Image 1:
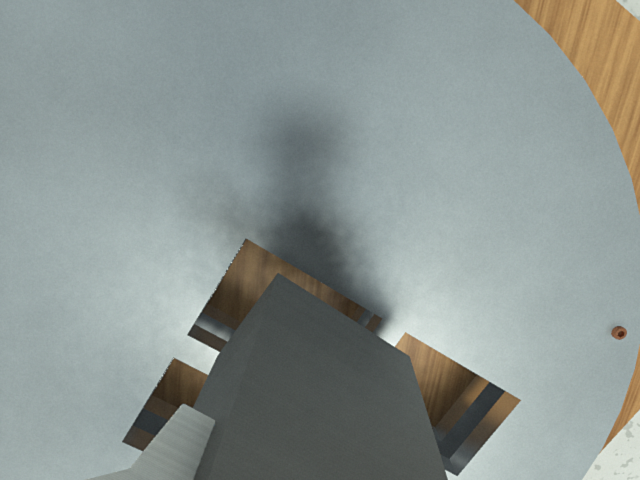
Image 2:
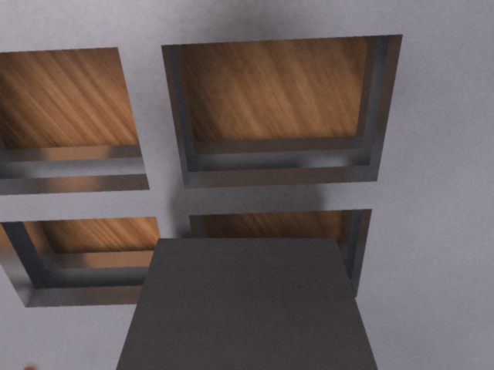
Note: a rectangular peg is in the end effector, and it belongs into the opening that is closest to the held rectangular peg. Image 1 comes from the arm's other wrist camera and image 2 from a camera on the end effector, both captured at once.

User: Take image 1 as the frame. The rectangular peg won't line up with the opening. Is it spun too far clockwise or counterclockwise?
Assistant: It's spun 2° too far clockwise.

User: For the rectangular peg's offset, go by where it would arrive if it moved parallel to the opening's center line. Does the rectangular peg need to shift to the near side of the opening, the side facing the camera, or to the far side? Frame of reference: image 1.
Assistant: near

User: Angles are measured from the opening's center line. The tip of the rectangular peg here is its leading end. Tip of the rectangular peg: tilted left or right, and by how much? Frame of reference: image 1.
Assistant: Right by 3°

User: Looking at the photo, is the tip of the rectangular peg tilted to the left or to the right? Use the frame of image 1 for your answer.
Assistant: To the right.

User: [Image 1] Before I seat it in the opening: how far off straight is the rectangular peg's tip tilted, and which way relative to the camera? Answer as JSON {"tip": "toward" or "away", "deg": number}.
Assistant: {"tip": "toward", "deg": 6}

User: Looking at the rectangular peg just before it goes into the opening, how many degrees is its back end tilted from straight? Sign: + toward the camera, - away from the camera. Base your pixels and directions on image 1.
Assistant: -6°

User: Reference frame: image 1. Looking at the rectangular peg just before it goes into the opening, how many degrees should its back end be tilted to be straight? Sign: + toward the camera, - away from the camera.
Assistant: +6°

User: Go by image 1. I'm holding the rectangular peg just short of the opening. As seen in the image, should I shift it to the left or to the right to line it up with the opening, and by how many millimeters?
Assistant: To the left, 8 mm

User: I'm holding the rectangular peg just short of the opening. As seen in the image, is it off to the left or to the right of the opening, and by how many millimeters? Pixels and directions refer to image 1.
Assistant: To the right, 8 mm

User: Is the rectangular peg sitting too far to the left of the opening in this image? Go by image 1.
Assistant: No
